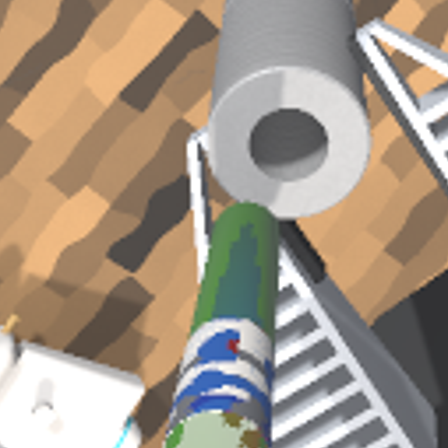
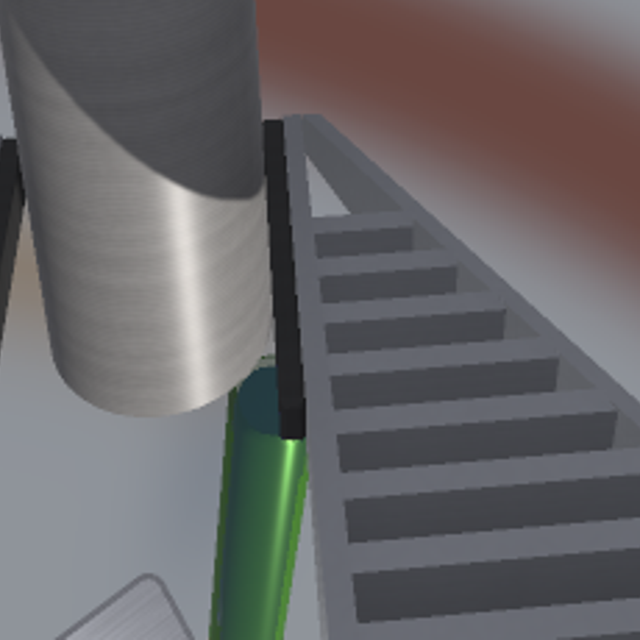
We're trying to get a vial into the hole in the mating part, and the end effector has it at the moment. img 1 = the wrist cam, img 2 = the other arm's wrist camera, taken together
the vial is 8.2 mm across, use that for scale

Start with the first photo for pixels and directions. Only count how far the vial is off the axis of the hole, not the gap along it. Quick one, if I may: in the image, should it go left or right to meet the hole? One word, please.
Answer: right
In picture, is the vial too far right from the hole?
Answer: No
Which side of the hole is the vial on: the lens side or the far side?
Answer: the far side
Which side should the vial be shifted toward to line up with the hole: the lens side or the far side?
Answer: the lens side
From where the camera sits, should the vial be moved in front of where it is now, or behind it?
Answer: in front
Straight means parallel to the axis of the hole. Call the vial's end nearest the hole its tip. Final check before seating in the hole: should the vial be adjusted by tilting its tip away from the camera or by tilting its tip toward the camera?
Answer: It should be adjusted by tilting its tip 11° toward the camera.
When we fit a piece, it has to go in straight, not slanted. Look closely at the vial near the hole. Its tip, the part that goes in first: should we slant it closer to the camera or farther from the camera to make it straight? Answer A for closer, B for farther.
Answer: A
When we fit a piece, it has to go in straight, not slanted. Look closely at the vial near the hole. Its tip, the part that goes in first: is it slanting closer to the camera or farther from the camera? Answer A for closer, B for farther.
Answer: B
